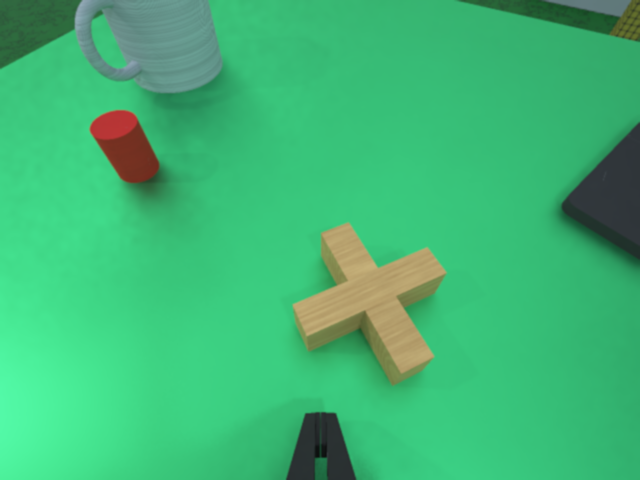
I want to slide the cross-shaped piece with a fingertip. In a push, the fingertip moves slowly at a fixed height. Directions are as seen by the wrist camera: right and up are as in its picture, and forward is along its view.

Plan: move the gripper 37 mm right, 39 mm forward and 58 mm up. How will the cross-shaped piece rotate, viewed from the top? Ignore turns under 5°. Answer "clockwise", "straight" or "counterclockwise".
counterclockwise
